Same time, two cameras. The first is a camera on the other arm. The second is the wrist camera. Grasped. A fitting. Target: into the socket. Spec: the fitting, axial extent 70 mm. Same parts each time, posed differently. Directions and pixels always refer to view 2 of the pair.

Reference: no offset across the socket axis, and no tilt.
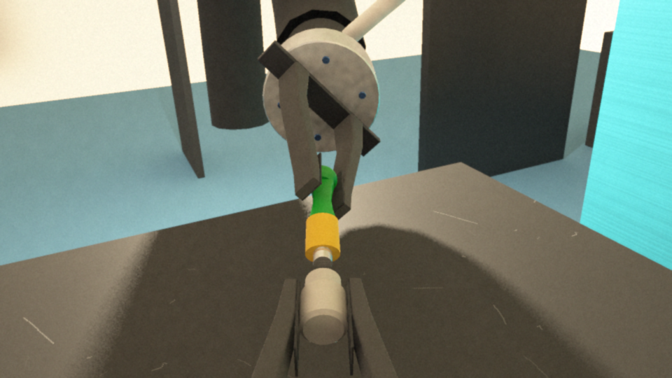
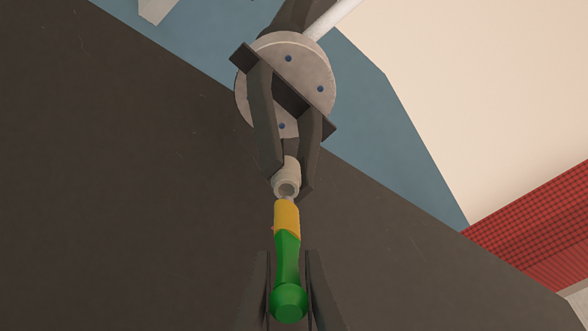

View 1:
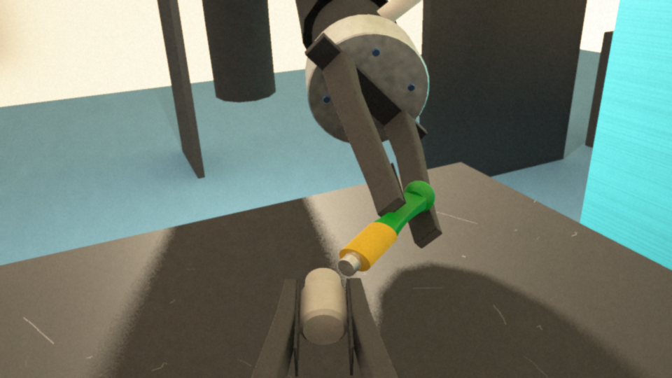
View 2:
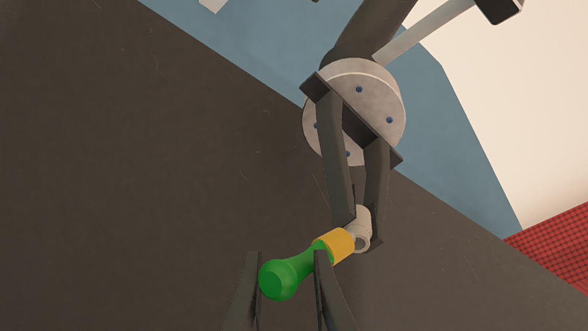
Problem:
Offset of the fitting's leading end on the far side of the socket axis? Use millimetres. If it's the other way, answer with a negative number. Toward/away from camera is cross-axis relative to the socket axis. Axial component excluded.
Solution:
-7.9
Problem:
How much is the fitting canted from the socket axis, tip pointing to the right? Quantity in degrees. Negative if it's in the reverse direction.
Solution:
22.9
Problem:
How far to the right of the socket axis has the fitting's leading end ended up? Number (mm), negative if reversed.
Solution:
-3.8
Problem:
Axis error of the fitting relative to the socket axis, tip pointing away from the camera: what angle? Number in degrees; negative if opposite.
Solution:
25.9
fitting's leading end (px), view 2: (348, 237)
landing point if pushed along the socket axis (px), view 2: (348, 231)
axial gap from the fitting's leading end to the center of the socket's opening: 4.4 mm

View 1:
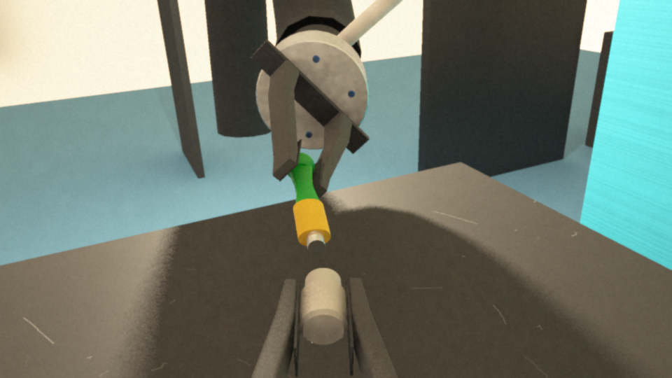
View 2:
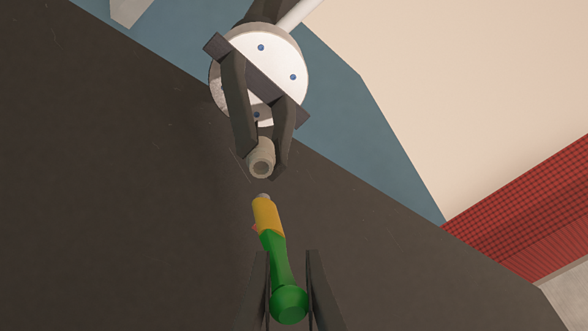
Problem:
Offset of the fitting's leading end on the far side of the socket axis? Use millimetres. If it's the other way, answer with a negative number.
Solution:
3.5
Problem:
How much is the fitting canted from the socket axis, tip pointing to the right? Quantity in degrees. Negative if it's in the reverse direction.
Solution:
-7.3
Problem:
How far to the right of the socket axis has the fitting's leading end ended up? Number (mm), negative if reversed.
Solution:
0.1
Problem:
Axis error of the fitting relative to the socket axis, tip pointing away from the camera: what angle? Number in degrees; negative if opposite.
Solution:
-3.4
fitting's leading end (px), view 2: (262, 199)
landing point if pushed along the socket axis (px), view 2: (261, 174)
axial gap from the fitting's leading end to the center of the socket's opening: 24.2 mm
